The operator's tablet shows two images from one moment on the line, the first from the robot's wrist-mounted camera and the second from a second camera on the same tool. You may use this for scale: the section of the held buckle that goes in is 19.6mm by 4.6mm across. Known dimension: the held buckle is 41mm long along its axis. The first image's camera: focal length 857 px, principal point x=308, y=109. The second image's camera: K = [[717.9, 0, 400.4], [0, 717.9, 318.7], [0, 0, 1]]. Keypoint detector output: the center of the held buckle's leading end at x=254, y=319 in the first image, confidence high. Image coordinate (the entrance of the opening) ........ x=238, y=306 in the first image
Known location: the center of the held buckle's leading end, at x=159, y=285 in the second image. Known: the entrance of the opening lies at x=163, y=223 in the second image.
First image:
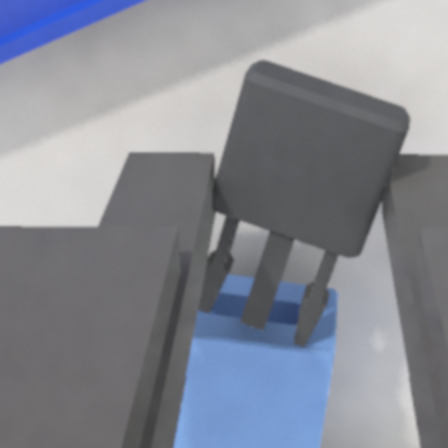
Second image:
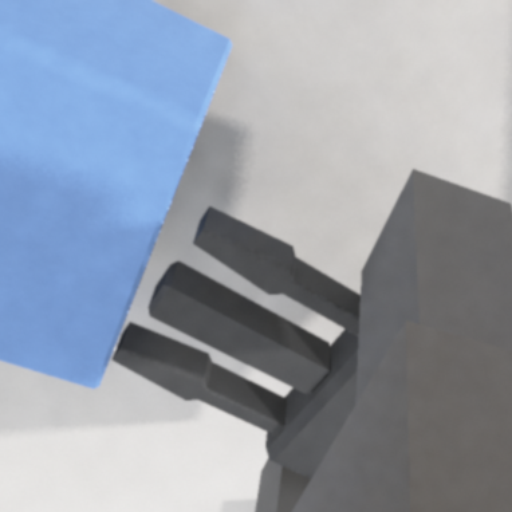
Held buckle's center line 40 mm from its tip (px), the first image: x=328, y=98
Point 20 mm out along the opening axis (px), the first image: x=249, y=200
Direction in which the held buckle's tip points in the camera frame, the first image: [-0.28, 0.87, 0.41]
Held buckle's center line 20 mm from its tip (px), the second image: x=336, y=377
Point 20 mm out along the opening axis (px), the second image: x=352, y=297
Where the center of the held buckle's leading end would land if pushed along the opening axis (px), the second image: x=141, y=278
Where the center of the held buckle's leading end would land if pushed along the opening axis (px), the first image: x=253, y=328

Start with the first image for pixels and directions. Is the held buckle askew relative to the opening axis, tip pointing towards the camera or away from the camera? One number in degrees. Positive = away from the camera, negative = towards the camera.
+1

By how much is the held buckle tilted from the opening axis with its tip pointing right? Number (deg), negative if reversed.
-10

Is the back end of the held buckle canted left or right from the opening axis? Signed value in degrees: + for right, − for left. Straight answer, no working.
+10

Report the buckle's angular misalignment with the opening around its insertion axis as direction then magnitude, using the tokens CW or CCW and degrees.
CW 6

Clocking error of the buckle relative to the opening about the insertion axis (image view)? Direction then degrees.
CW 6 deg

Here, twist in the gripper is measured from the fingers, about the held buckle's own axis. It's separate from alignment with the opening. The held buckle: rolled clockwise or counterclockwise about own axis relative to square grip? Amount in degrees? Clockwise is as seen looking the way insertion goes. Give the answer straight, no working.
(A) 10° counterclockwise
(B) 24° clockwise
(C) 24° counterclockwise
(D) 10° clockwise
D

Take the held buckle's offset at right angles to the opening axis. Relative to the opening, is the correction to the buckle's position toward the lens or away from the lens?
Away from the lens

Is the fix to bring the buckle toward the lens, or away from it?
Away from the lens, 5 mm.
